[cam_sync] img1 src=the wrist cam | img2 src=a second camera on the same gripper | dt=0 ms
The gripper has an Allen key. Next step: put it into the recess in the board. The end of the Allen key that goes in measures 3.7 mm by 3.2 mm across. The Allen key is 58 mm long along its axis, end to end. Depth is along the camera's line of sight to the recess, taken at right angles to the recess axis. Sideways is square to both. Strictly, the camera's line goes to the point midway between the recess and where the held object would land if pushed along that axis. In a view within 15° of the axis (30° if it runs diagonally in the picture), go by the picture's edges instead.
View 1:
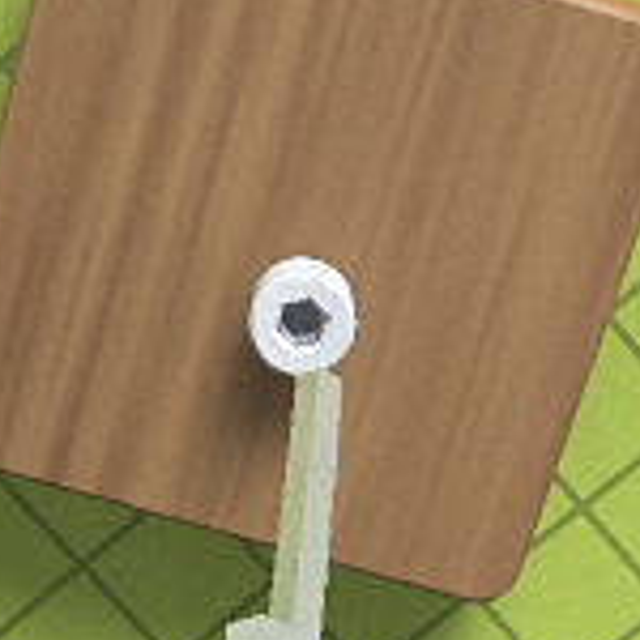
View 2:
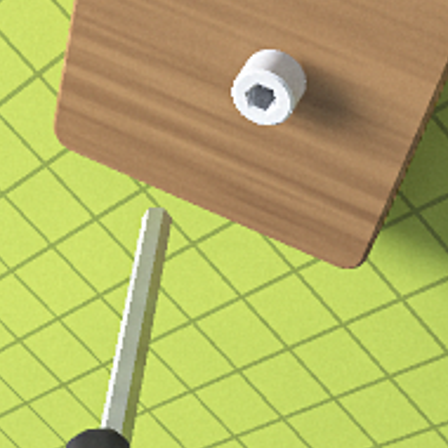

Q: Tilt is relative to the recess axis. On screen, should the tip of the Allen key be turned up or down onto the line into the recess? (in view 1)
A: down

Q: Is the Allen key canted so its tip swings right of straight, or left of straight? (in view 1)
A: Right

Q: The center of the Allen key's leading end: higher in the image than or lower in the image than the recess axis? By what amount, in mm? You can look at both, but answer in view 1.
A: Higher, 3 mm
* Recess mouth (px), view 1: [301, 326]
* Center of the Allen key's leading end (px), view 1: [319, 388]
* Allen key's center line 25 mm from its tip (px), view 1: [298, 591]
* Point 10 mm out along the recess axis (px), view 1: [303, 358]
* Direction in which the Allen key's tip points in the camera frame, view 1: [0.07, -0.58, 0.81]
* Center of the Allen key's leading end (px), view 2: [158, 216]
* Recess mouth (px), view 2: [261, 99]
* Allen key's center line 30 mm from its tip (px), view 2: [122, 399]
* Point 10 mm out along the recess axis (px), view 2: [235, 140]
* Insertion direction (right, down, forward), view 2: [0.41, -0.68, 0.61]
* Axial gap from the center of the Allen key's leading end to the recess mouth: 29 mm
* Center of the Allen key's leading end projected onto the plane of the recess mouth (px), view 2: [240, 89]
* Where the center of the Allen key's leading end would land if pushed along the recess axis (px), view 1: [313, 289]
